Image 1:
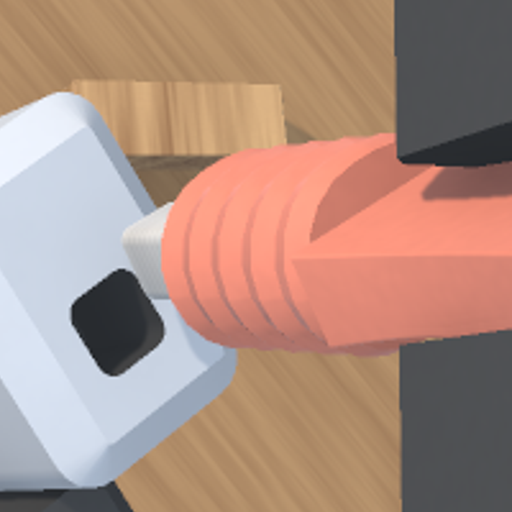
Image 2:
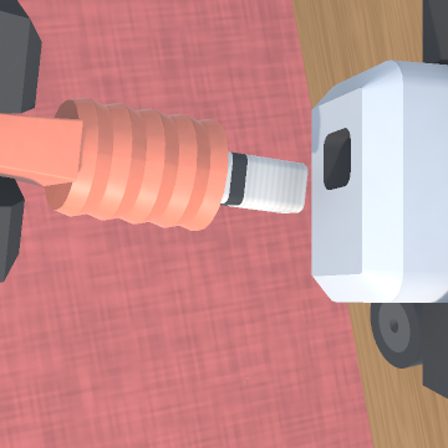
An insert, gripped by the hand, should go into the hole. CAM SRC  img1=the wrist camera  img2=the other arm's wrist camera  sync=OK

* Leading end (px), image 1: (162, 250)
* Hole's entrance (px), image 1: (118, 322)
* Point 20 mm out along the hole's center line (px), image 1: (322, 283)
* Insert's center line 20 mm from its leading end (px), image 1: (369, 245)
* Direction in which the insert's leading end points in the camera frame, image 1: [-0.37, -0.09, 0.93]
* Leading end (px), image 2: (294, 189)
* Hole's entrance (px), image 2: (336, 159)
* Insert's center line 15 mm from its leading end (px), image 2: (144, 167)
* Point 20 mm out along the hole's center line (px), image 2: (121, 149)
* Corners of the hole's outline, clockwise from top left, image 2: (323, 135), (350, 125), (350, 185), (323, 191)
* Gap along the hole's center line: 2.5 mm
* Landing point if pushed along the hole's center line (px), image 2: (318, 189)
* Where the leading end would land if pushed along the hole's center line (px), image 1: (140, 256)

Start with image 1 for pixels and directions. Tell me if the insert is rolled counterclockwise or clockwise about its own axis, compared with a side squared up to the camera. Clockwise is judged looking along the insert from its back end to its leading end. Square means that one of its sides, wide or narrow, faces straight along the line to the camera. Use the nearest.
Counterclockwise

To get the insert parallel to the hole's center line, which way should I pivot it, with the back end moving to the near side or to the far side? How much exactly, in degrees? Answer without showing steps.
Far side, 3°

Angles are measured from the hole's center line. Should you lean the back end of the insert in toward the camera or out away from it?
away

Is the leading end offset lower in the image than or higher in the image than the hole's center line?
Higher

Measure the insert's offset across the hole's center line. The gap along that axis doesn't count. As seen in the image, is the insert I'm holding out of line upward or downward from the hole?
upward

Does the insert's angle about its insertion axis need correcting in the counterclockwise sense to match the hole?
Yes.

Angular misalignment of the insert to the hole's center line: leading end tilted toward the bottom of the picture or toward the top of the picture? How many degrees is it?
Up, 6°

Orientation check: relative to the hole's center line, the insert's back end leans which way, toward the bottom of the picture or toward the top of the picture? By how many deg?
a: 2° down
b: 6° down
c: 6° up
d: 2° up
b

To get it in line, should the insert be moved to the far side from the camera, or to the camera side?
To the camera side, 2.4 mm.
